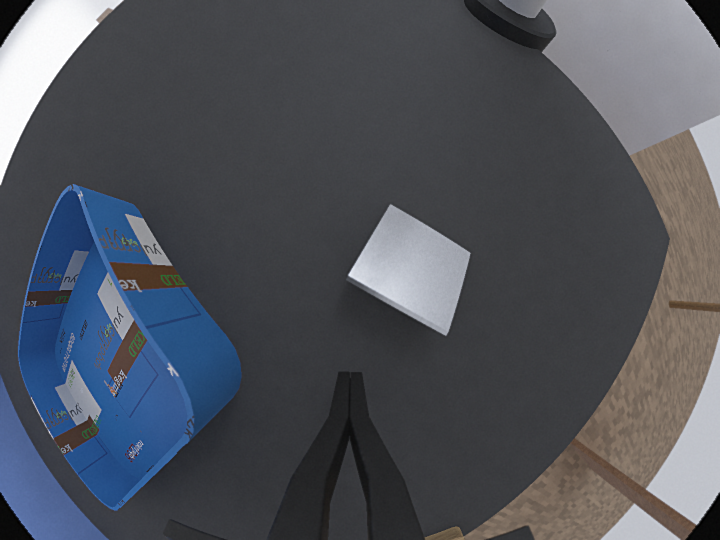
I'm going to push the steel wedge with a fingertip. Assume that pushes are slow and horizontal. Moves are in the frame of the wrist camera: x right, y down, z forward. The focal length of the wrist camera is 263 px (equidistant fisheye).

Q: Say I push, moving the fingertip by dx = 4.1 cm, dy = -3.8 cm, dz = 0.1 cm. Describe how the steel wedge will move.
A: It slides, and turns counterclockwise by about 35° (seen from above).

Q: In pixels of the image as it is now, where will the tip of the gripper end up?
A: (440, 301)

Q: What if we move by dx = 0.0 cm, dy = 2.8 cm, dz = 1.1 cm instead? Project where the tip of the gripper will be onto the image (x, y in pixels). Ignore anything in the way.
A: (351, 421)
